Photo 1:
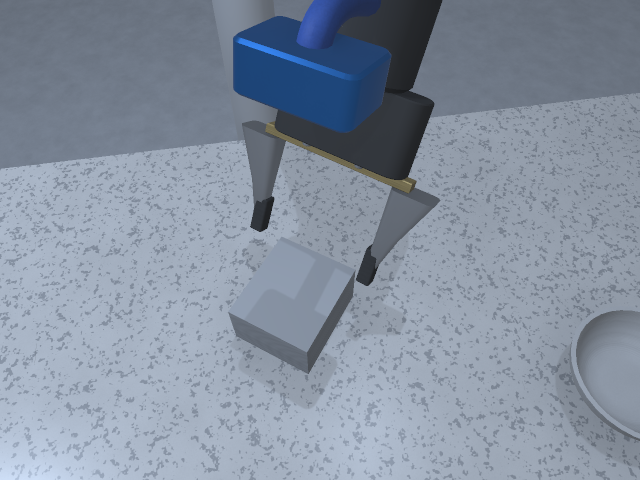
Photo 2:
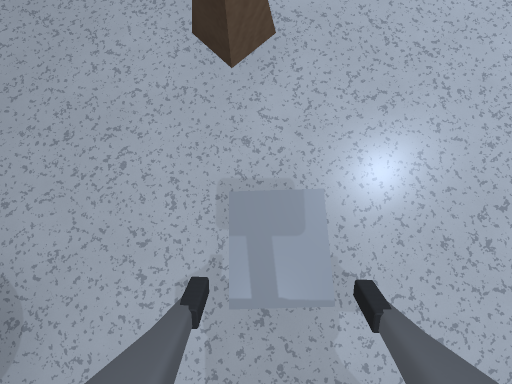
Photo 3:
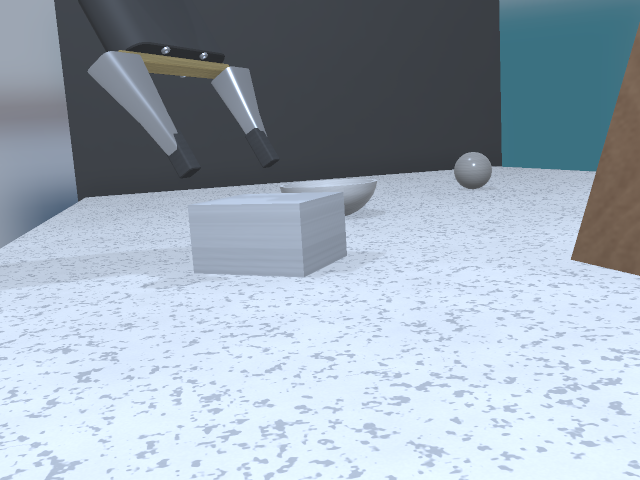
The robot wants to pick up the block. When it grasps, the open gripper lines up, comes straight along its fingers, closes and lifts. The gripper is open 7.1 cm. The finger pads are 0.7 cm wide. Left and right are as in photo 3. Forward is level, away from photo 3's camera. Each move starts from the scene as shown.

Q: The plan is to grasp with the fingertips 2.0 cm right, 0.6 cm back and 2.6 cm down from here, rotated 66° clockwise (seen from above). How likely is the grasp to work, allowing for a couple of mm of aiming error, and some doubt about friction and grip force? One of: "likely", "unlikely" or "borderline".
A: unlikely

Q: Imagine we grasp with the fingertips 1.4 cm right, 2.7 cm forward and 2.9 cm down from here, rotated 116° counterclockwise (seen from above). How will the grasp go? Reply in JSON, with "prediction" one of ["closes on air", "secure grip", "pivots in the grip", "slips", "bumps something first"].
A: {"prediction": "slips"}

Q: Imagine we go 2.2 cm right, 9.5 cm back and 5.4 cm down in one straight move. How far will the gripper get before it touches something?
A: About 3.3 cm

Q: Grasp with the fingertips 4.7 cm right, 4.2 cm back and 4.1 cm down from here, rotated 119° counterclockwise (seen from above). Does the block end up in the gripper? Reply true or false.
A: false

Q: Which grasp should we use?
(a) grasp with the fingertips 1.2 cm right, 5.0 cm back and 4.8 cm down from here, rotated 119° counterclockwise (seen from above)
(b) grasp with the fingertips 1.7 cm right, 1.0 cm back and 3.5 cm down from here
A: (b)

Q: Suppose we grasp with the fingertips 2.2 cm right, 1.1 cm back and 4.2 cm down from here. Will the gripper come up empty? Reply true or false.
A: false

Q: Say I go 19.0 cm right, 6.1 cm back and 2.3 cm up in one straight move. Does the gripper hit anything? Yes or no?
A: No

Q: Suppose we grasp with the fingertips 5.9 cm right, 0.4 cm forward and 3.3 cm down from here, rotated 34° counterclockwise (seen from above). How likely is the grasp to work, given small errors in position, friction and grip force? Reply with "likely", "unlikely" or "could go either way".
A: unlikely

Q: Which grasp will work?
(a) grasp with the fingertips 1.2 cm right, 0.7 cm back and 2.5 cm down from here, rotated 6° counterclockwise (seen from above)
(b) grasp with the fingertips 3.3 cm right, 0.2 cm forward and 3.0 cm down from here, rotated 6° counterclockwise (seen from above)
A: (a)

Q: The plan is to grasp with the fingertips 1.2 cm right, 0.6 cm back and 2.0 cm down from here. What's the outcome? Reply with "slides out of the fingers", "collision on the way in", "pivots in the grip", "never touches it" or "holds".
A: holds
